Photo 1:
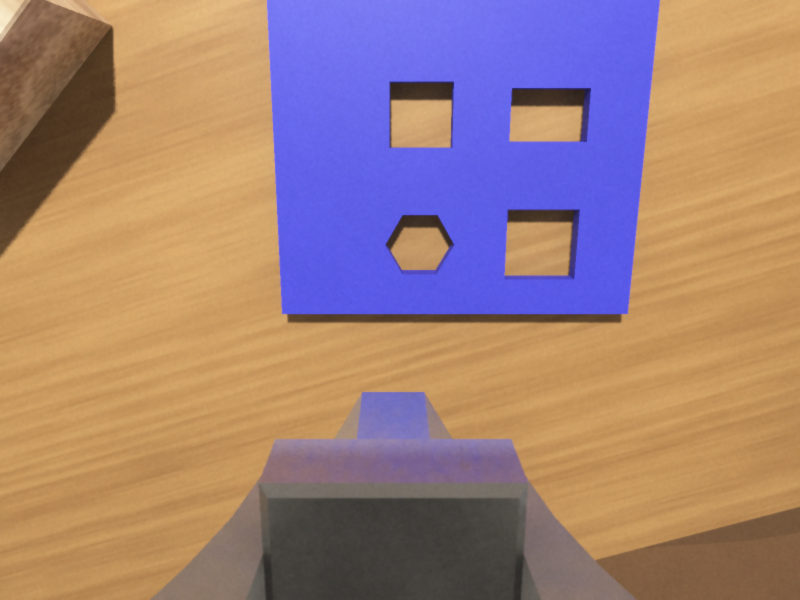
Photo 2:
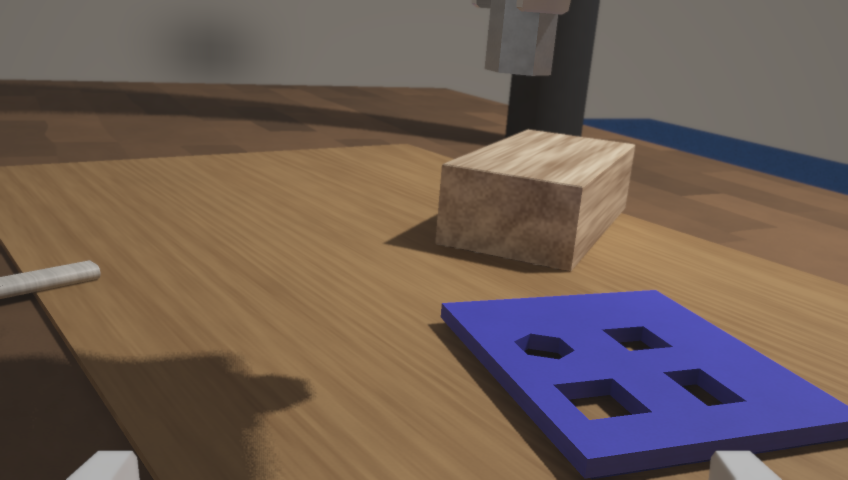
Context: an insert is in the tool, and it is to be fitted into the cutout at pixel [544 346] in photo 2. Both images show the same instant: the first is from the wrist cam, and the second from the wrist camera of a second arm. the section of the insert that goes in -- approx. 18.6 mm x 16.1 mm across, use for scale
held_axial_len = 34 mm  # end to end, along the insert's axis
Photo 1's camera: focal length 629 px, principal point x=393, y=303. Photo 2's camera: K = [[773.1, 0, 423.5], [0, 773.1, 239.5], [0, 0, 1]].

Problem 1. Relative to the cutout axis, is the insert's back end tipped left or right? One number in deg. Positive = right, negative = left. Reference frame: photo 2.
0

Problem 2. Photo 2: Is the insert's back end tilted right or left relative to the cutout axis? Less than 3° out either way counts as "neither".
neither

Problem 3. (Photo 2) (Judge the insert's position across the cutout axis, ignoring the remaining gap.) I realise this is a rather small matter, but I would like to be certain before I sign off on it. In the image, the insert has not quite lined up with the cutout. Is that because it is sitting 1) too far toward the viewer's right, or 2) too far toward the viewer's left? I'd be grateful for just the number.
2

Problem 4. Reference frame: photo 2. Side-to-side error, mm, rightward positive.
-17.4 mm
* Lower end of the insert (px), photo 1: x=393, y=440
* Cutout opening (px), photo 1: x=419, y=244
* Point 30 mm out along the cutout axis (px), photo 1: x=425, y=268
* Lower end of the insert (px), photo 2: x=517, y=72
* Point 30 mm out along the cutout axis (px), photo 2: x=556, y=254
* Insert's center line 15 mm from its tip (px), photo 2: x=523, y=16
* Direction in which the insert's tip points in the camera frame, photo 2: [-0.08, 0.95, 0.29]
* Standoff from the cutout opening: 82.1 mm
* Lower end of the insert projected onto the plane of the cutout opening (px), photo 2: x=488, y=340
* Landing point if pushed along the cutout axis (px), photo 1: x=393, y=301
